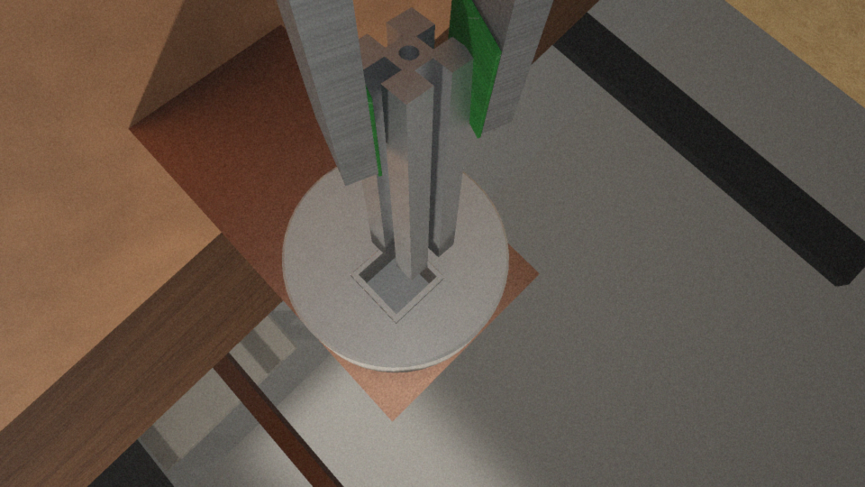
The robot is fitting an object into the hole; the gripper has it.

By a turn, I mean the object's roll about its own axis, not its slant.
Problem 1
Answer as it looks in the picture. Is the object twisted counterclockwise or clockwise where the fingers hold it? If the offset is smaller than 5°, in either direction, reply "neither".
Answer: Counterclockwise
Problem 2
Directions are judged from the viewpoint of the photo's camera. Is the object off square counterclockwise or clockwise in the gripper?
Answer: Counterclockwise
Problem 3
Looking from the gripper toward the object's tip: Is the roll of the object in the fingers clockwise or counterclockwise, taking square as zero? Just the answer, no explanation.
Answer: Counterclockwise
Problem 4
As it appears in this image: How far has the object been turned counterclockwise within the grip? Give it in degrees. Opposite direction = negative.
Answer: 20
